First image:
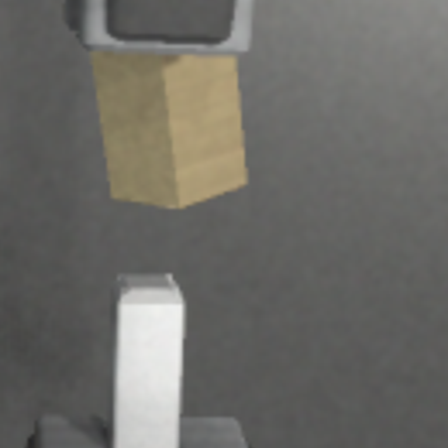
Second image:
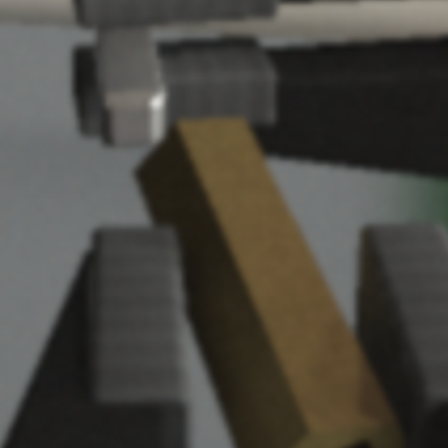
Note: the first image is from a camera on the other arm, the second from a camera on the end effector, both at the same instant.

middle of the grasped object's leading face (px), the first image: (178, 178)
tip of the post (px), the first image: (147, 281)
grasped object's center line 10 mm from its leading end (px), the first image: (165, 70)
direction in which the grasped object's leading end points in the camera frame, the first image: [0.17, 0.90, 0.41]
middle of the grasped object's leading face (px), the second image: (199, 166)
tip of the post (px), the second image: (132, 125)
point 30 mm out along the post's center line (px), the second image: (152, 301)
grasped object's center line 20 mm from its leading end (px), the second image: (267, 323)
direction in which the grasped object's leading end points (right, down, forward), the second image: [-0.23, -0.50, 0.84]
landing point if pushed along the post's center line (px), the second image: (188, 109)
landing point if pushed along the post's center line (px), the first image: (172, 302)
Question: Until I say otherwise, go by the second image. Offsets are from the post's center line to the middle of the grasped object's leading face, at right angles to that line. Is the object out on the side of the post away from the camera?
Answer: No
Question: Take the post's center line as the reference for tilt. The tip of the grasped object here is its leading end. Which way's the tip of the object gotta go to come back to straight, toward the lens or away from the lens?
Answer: Away
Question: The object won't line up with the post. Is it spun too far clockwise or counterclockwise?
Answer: It's spun 23.0° too far counterclockwise.
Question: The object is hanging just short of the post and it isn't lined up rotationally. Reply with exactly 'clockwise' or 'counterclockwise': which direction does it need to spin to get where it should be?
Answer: clockwise
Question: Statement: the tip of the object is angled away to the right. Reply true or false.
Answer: false
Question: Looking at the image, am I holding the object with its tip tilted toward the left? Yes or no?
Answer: Yes
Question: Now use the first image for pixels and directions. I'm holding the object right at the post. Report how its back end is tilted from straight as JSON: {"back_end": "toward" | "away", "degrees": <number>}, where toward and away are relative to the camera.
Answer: {"back_end": "toward", "degrees": 11.8}
